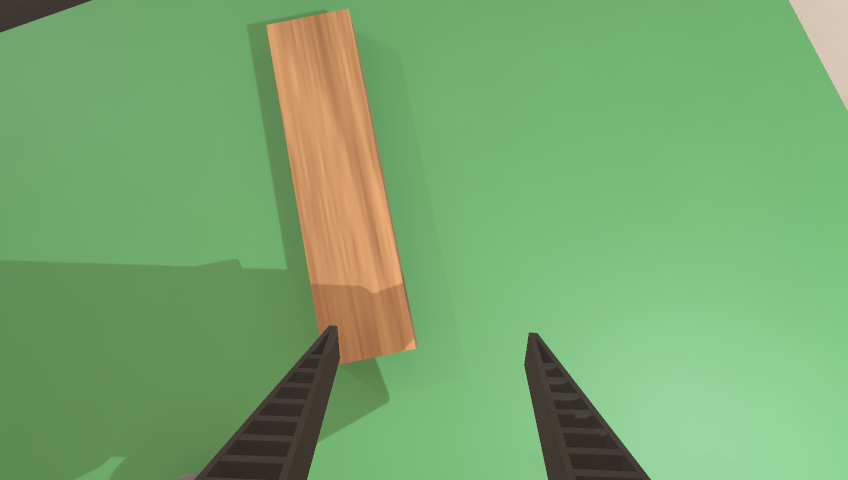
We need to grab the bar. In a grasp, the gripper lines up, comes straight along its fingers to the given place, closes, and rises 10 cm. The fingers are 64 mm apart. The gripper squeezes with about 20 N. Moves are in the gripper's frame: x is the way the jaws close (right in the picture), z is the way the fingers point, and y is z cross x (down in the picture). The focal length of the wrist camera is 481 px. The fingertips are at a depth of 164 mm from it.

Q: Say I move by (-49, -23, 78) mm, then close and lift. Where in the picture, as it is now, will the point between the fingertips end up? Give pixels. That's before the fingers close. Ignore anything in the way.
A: (332, 193)

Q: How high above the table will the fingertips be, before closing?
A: 20 mm

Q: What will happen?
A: It's held firmly, and lifts cleanly.
